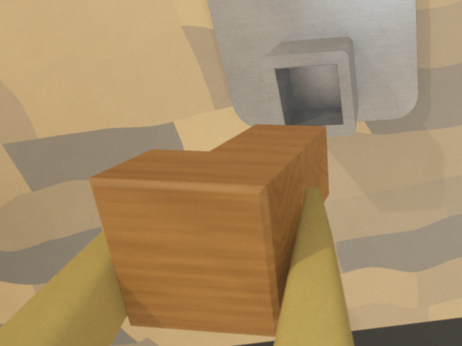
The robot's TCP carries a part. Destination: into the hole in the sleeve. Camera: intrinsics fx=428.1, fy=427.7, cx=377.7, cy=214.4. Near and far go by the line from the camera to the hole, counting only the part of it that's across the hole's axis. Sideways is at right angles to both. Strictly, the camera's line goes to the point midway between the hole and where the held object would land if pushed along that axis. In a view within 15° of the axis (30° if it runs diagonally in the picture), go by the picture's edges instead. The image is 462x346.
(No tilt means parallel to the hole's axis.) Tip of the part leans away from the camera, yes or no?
Yes

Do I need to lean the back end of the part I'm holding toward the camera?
No.

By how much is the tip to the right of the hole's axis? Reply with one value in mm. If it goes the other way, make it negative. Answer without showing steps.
3.5

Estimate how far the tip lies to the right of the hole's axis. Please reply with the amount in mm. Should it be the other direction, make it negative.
3.5

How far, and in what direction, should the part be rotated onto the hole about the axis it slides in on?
4 degrees counterclockwise

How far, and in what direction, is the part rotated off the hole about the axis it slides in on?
4 degrees clockwise

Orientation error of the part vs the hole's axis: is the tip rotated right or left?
right

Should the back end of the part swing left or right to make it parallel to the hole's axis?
right

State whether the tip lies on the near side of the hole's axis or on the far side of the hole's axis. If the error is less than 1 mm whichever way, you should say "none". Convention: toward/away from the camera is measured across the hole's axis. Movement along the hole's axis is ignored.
far side

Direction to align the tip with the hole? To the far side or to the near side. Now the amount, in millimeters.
6.0 mm to the near side

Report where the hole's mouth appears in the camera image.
[309, 97]

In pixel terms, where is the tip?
[293, 159]

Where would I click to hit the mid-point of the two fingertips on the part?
[240, 204]

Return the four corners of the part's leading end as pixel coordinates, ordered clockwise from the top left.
[256, 124], [326, 126], [329, 193], [263, 191]

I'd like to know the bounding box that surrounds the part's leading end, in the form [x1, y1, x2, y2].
[256, 124, 329, 193]

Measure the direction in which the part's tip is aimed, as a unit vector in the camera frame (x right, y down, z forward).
[0.10, -0.40, 0.91]

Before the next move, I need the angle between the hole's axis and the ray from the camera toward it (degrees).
18

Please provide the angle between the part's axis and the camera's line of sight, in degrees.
24

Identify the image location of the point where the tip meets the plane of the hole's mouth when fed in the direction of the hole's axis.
[312, 115]
